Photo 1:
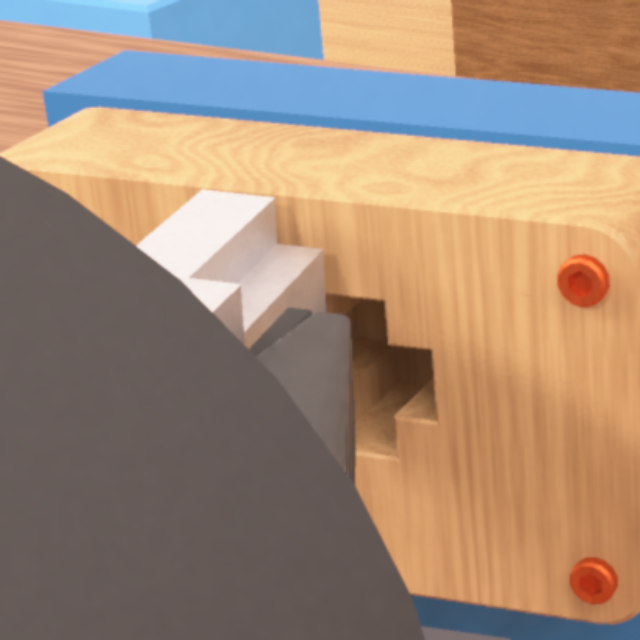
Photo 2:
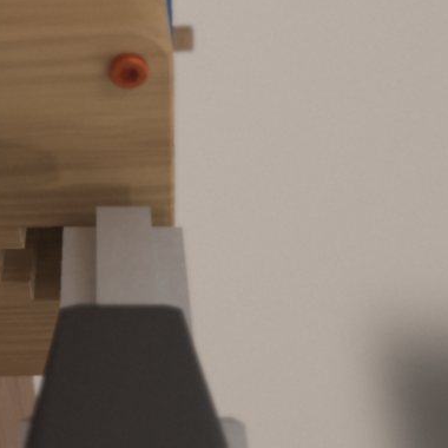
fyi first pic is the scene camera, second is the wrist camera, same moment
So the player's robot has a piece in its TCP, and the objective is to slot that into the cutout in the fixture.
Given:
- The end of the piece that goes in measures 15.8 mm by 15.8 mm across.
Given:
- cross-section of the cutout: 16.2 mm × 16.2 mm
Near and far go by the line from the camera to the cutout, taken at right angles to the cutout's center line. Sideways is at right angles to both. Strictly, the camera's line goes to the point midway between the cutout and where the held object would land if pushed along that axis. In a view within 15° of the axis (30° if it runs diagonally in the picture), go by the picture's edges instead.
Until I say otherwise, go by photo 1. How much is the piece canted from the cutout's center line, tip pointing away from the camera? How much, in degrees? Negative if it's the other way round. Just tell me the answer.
5
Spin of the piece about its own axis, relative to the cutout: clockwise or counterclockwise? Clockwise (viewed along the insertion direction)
clockwise
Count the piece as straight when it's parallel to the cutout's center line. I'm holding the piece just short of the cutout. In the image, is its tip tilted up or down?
Up
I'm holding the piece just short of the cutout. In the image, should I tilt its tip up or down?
Down
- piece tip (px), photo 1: [243, 274]
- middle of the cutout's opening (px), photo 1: [355, 377]
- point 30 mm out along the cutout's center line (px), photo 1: [200, 516]
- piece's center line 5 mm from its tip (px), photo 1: [223, 294]
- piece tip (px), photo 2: [122, 241]
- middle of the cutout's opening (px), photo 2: [52, 265]
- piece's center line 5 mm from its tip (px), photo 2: [123, 274]
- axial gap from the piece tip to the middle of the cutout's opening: 3.3 mm
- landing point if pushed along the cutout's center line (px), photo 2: [121, 222]
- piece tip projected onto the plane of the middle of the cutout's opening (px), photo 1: [260, 262]
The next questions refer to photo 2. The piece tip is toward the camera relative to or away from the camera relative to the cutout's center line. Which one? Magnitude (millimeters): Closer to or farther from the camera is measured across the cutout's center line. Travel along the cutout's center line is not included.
toward, 9.7 mm
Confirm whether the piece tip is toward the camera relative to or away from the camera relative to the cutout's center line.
toward
